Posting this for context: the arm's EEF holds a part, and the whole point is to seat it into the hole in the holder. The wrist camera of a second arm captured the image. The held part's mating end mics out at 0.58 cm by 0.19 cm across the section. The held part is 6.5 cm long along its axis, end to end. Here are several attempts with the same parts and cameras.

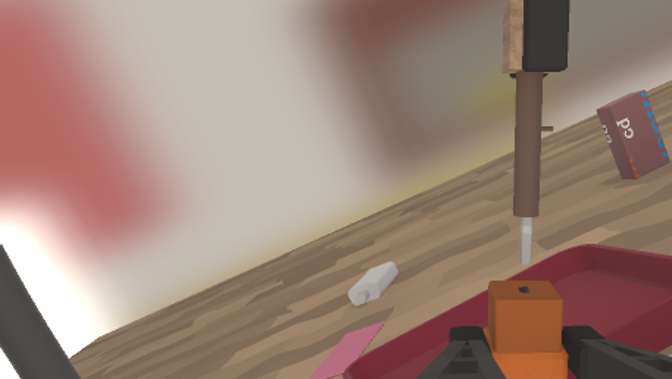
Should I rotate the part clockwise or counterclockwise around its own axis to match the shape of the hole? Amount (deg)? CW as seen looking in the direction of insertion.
0°
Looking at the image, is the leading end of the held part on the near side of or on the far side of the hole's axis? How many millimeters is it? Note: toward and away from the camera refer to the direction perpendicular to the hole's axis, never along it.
0.0 mm
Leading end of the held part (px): (524, 262)
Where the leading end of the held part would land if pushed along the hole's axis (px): (524, 289)
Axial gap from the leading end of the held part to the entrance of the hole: 6.4 mm

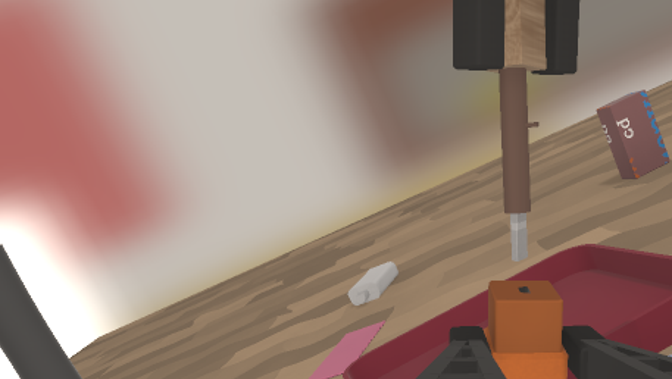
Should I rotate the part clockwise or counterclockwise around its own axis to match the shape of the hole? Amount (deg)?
29° counterclockwise
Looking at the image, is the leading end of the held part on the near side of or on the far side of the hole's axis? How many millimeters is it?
0.3 mm to the near side
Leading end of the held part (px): (519, 259)
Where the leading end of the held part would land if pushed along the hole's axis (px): (518, 290)
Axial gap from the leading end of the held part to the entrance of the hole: 7.1 mm

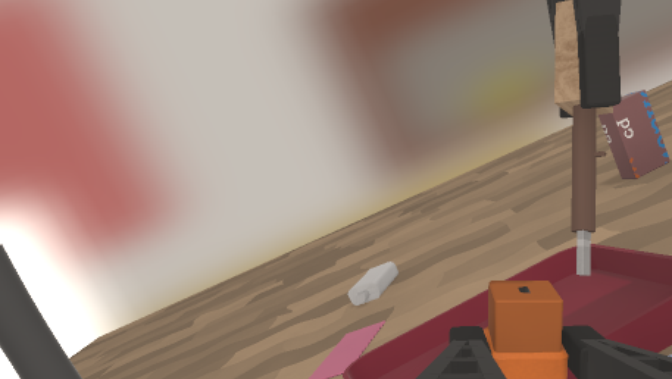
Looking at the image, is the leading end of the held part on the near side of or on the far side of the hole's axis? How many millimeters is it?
13.8 mm to the far side
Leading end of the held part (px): (582, 275)
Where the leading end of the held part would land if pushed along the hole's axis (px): (582, 278)
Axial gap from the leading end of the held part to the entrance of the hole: 0.7 mm

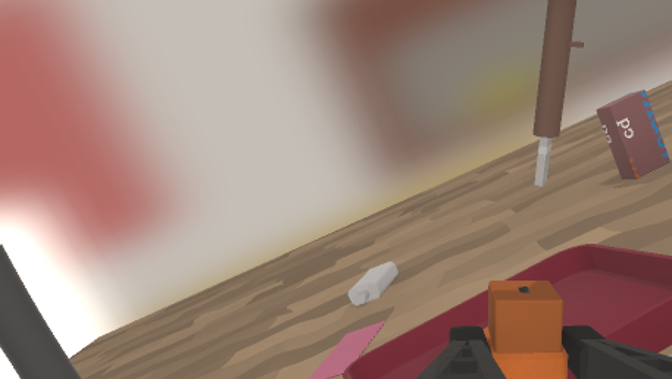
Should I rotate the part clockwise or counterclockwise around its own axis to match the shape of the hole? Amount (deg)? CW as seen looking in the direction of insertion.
18° counterclockwise
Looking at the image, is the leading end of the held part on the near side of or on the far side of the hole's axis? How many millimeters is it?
1.0 mm to the far side
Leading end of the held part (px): (540, 183)
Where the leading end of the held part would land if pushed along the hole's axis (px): (537, 289)
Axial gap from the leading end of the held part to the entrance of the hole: 23.9 mm

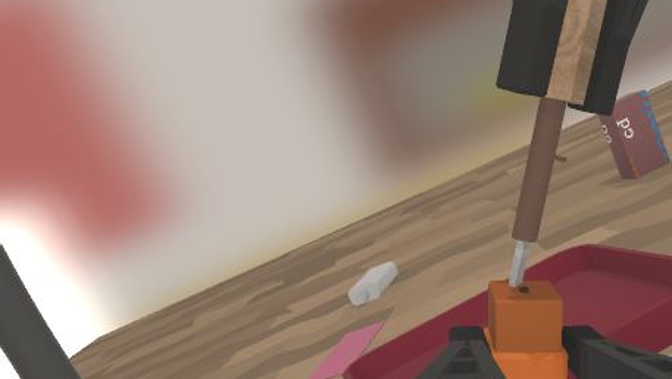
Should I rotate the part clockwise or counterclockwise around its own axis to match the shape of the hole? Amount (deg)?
24° counterclockwise
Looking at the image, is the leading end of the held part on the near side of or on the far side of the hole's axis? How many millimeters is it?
0.3 mm to the near side
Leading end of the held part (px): (514, 283)
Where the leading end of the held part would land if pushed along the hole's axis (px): (514, 289)
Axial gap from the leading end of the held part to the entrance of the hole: 1.4 mm

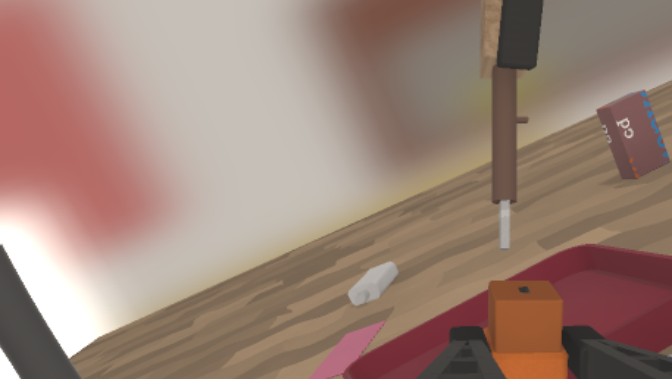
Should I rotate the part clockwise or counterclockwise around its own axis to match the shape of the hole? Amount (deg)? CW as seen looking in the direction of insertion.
0°
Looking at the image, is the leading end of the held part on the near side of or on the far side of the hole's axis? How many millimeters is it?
0.6 mm to the near side
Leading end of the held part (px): (504, 249)
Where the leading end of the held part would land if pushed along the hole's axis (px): (503, 290)
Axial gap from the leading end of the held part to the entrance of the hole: 9.4 mm

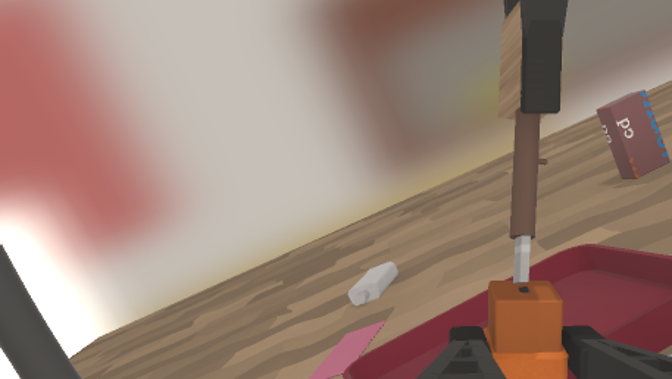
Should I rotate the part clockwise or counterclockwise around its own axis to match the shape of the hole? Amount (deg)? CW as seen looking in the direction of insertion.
14° clockwise
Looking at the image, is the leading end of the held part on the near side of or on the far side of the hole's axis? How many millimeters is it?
1.9 mm to the far side
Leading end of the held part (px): (520, 282)
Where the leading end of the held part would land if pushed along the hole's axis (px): (519, 287)
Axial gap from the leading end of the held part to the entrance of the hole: 1.1 mm
